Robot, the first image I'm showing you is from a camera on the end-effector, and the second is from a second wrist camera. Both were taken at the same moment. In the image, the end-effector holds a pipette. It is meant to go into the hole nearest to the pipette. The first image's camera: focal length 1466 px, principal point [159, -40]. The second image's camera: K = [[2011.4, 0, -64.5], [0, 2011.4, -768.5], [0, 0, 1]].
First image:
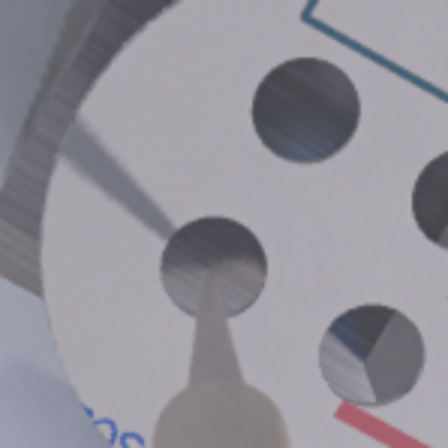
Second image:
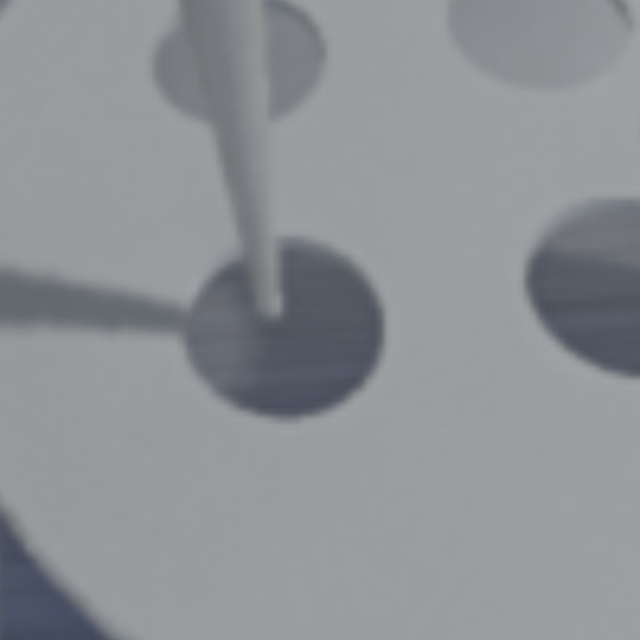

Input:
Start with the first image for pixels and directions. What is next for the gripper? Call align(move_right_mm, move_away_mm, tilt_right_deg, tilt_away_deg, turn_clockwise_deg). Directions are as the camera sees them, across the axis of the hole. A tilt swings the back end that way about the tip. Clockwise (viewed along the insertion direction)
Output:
align(1.0, 0.1, 0, 0, 0)
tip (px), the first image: [207, 274]
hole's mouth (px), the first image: [213, 268]
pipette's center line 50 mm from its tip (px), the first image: [219, 425]
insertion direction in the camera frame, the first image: [0.00, -0.13, 0.99]
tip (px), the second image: [269, 308]
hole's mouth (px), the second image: [282, 323]
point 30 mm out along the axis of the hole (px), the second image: [240, 39]
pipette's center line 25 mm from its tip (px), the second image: [232, 73]
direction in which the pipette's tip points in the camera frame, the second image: [0.17, 0.90, 0.39]
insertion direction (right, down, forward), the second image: [0.17, 0.90, 0.39]
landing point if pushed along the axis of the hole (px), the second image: [272, 329]
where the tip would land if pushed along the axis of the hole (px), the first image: [207, 269]
